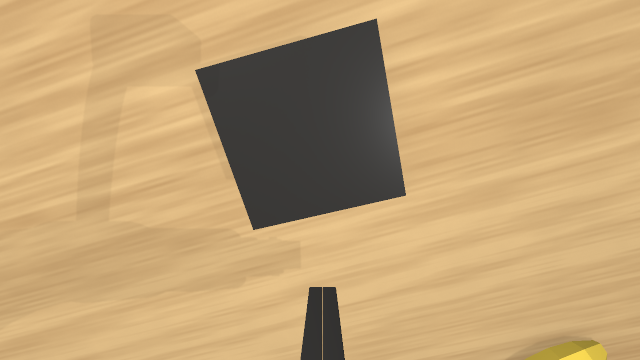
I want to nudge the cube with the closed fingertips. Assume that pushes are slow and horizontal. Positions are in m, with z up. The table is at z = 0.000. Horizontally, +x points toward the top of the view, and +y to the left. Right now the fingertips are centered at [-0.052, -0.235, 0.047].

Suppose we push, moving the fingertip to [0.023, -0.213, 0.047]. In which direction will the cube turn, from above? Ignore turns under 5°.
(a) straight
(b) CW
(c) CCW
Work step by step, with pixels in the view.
The push goes from [322, 303] to [272, 164].
In the view, it goes mostly up.
The center of mass is at [311, 126]. Projected to the push's height, it's at [309, 131].
The push's line passes left of the center of mass.
Pushing up, left of the center of mass, turns it clockwise.
Answer: b
